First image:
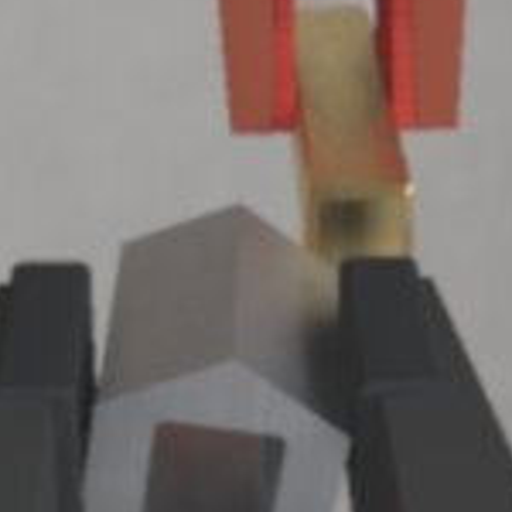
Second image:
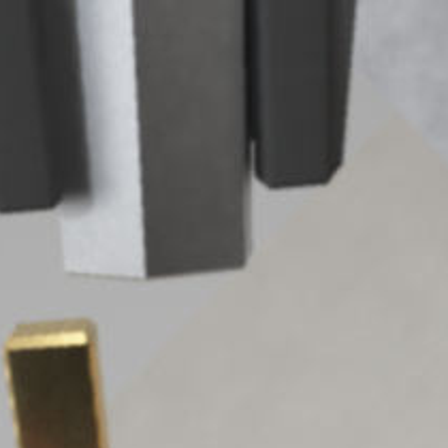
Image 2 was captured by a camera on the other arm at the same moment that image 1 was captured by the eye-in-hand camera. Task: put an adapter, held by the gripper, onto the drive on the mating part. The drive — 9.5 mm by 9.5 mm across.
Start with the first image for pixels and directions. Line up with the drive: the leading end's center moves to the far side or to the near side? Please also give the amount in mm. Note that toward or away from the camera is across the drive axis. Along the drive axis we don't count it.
3.4 mm to the near side
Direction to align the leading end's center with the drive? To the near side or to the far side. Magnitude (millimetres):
3.4 mm to the near side
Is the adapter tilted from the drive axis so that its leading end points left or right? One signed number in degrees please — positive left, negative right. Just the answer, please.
-2
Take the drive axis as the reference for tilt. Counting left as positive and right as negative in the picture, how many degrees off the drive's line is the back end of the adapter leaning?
2°
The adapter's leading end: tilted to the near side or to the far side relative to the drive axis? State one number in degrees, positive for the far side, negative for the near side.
0
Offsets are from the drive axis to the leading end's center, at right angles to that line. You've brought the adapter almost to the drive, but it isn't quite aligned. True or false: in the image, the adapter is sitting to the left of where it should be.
True
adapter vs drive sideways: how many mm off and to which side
12.9 mm, left
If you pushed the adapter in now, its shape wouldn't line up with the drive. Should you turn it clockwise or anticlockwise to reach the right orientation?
Turn it anticlockwise.
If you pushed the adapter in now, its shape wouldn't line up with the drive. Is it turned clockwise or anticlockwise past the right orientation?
It's turned clockwise past it.
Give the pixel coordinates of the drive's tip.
(360,237)
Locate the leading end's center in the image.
(221,311)
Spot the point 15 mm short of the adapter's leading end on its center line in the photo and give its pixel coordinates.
(216,401)
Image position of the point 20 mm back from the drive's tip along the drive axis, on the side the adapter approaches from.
(380,350)
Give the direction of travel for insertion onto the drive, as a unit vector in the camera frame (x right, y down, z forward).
[0.00, -0.30, 0.95]
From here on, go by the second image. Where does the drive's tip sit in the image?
(49,327)
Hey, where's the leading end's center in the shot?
(161,264)
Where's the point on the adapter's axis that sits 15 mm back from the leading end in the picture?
(155,111)
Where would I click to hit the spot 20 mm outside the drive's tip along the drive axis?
(23,123)
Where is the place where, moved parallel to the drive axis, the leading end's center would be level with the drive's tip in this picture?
(165,309)
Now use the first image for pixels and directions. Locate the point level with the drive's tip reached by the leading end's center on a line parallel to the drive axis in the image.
(221,285)
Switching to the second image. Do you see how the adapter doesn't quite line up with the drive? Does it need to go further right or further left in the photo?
It needs to go further left.
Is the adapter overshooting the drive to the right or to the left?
right
